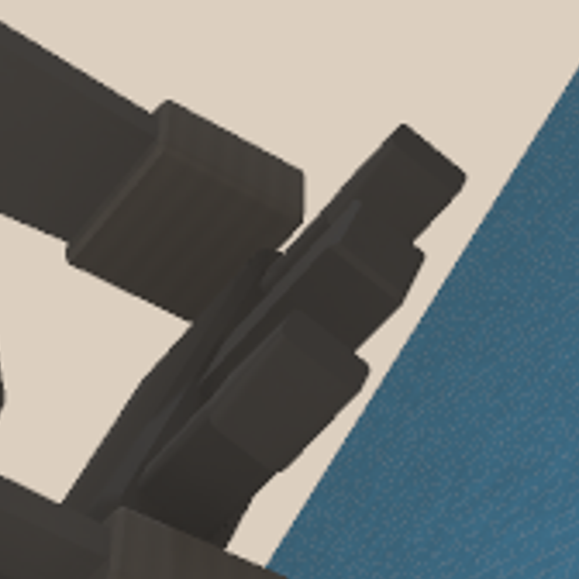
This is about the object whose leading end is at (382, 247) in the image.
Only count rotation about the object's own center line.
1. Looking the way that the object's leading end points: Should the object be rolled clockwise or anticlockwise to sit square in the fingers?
Clockwise
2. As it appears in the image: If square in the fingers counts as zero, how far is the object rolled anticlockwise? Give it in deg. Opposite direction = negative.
-19
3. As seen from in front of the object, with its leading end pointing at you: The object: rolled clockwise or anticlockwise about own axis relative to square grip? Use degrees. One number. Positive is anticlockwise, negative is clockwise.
-19
